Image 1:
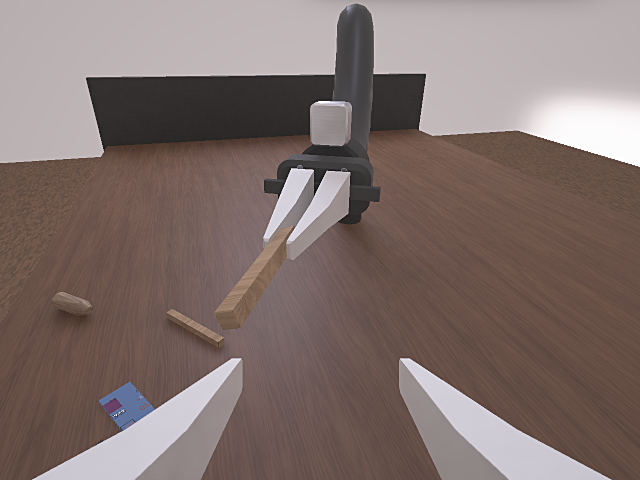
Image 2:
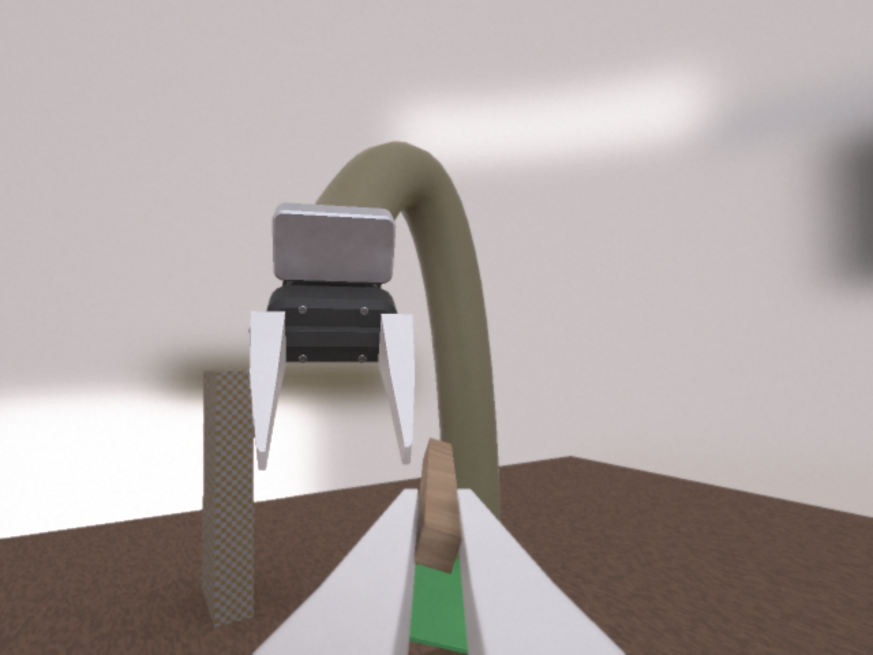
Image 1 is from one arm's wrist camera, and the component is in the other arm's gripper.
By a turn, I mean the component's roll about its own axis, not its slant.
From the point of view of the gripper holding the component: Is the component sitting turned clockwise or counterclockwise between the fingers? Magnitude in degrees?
Clockwise, 18°

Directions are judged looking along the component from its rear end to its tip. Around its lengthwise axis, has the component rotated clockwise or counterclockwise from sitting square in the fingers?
Clockwise

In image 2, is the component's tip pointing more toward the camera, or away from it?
Away
